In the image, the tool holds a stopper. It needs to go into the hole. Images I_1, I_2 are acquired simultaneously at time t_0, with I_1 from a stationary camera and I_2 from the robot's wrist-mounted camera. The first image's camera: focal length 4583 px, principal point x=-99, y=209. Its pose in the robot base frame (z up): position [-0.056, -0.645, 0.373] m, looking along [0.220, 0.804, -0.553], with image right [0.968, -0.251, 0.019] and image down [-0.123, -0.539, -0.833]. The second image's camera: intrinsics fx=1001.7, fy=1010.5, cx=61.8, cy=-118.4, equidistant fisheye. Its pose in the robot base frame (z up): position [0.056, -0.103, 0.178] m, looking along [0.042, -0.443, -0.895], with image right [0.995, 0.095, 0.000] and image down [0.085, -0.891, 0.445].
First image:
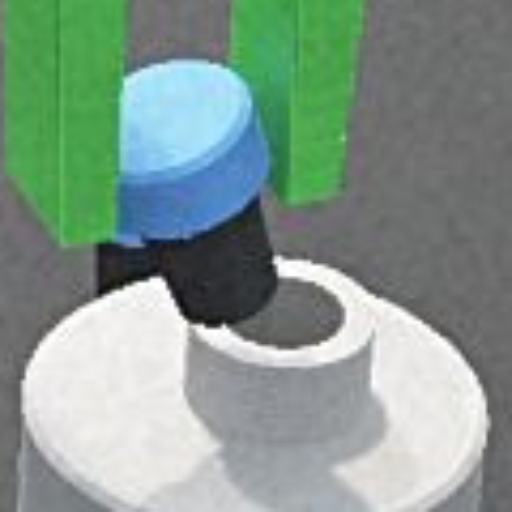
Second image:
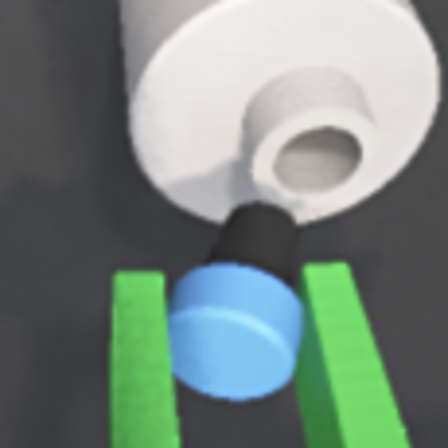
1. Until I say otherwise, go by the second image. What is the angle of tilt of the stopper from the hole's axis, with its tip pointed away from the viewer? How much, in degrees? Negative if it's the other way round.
7

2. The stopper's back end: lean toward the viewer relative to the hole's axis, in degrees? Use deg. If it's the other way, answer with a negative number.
7

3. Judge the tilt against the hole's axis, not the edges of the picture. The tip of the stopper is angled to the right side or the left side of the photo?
It is angled to the right side.

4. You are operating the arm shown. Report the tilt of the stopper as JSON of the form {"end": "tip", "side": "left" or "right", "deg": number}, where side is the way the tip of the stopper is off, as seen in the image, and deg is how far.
{"end": "tip", "side": "right", "deg": 19}

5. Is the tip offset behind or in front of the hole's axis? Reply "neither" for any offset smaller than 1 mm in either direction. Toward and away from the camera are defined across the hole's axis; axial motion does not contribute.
Behind

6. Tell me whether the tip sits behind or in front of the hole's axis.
Behind
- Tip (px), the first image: x=227, y=289
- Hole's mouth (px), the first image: x=281, y=312
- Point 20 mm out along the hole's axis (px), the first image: x=292, y=175
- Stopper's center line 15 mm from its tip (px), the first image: x=192, y=199
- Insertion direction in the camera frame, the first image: [-0.02, 0.83, 0.55]
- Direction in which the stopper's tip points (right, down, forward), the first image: [0.31, 0.72, 0.62]
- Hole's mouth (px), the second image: x=318, y=161
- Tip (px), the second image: x=262, y=229
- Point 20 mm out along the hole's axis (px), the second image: x=342, y=246
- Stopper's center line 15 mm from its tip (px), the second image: x=242, y=295
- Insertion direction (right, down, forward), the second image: [0.00, -0.45, 0.90]
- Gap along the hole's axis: 9.6 mm
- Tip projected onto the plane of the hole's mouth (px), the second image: x=254, y=190
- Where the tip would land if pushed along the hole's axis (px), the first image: x=222, y=355
